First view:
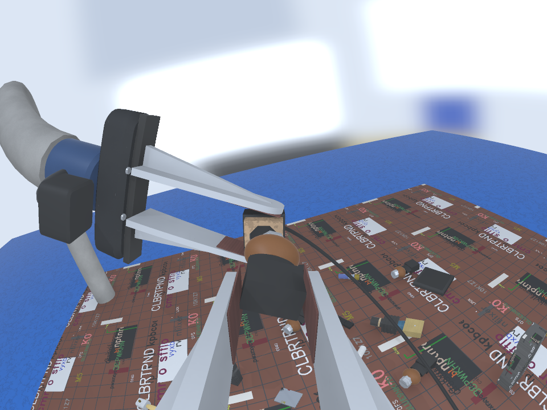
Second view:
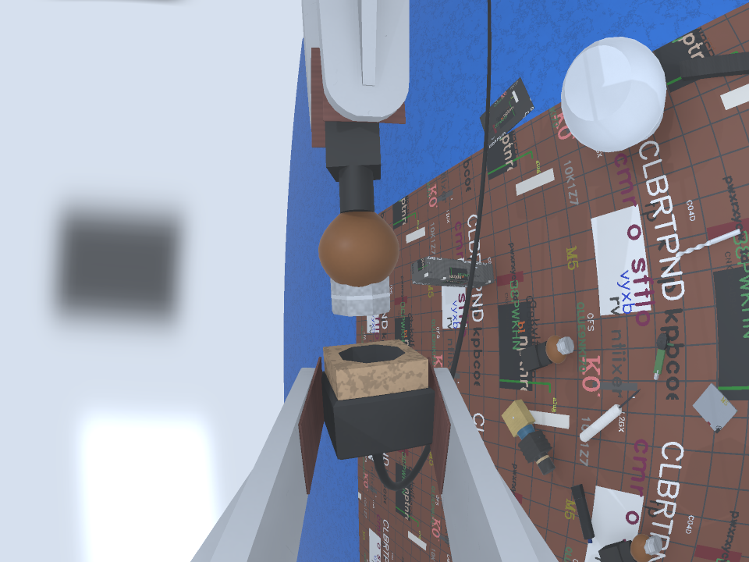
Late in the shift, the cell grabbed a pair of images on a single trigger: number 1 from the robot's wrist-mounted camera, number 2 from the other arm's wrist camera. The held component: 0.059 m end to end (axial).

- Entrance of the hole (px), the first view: (263, 239)
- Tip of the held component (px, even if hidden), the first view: (271, 244)
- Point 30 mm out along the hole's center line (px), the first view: (262, 259)
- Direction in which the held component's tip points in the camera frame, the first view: [-0.01, -0.23, 0.97]
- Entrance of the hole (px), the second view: (371, 353)
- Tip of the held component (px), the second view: (361, 311)
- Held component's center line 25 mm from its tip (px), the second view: (357, 219)
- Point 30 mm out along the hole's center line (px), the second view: (366, 239)
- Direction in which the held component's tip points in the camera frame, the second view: [0.04, 0.99, 0.09]
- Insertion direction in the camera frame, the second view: [0.04, 0.99, 0.09]
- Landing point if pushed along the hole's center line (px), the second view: (363, 349)
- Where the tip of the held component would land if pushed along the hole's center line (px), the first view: (271, 237)
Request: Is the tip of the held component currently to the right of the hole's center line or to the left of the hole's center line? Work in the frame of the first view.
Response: Right
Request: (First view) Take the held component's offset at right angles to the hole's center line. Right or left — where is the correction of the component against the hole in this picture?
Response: Left
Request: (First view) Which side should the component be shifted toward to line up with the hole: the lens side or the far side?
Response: the far side
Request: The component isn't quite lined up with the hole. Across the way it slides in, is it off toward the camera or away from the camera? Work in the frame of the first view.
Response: toward
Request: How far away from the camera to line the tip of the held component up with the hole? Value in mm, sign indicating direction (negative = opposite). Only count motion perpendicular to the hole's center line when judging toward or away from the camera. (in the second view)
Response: -4.4
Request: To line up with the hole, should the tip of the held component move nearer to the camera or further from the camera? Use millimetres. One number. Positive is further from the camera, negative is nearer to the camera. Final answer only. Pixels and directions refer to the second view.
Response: -4.4
